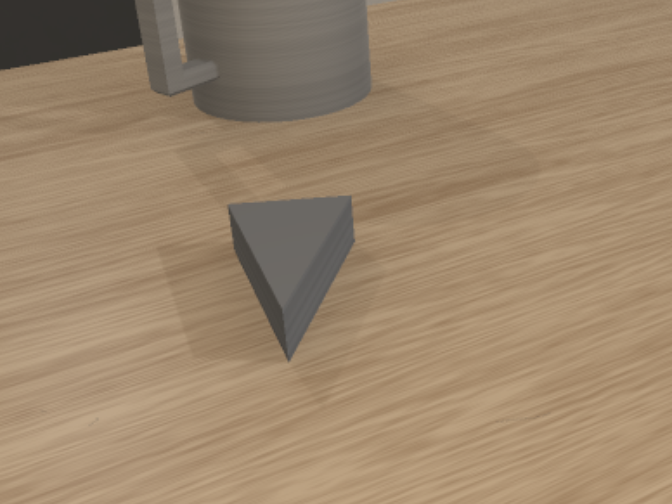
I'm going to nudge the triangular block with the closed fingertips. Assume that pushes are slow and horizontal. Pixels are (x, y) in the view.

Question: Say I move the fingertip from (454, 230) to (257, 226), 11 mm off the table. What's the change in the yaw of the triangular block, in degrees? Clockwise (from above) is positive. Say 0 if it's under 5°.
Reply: -58

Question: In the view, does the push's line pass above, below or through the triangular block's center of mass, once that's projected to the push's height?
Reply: Above it

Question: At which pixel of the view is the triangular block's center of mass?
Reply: (290, 255)

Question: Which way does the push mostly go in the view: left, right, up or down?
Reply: left
